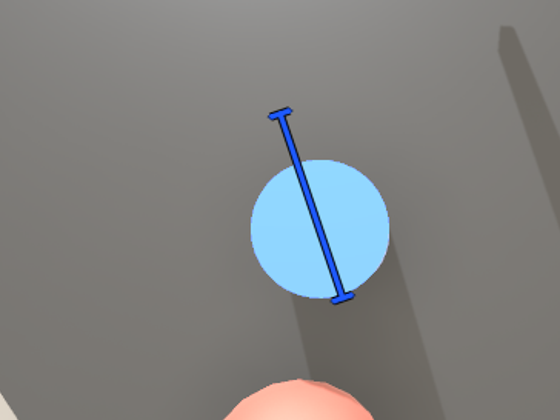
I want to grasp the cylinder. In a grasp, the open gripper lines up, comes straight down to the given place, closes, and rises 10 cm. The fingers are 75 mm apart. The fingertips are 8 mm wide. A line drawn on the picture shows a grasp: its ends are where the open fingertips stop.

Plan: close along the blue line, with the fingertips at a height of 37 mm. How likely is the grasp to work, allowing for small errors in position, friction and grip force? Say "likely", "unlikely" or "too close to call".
likely
